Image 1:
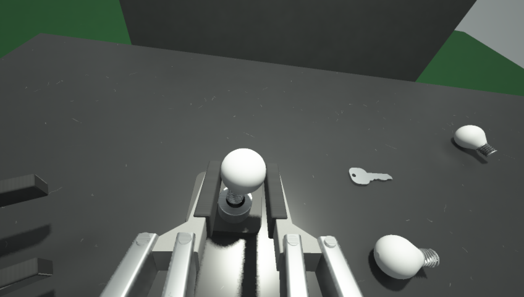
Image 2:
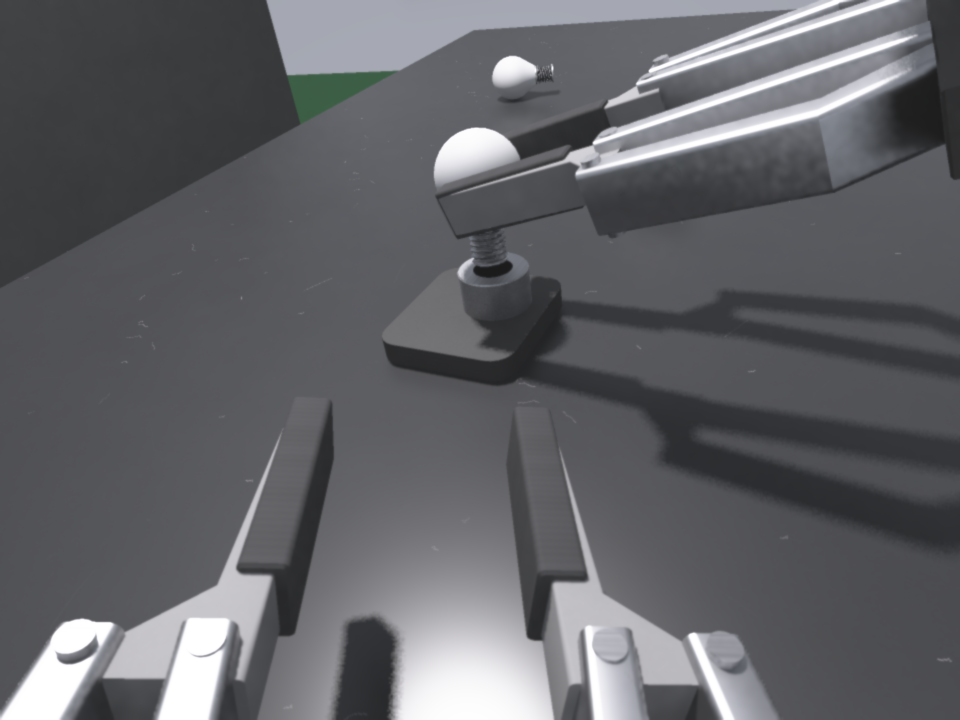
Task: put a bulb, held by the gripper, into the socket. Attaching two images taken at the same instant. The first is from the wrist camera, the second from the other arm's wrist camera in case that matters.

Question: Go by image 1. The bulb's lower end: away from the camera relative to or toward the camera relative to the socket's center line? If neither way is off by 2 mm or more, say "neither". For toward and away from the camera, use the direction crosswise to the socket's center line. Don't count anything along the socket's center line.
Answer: neither
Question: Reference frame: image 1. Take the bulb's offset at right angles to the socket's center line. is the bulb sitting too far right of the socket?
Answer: no
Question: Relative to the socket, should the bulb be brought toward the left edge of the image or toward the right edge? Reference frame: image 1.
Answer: It should be brought toward the right edge.
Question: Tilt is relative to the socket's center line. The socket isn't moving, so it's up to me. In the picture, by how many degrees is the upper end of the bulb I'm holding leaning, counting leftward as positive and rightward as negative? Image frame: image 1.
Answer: -7°
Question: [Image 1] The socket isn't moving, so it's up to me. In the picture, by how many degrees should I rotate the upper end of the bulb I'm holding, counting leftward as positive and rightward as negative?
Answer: 7°
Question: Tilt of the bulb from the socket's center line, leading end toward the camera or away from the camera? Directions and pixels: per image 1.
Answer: Toward
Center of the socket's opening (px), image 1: [235, 199]
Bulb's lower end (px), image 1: [234, 196]
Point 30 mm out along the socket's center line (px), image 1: [238, 174]
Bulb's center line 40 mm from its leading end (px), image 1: [248, 157]
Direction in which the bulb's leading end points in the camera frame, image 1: [-0.27, 0.70, 0.66]
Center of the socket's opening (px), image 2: [492, 267]
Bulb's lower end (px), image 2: [490, 260]
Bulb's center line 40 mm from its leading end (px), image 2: [472, 133]
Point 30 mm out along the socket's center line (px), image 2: [481, 179]
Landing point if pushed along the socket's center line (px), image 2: [491, 269]
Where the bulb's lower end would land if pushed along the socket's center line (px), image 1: [234, 199]
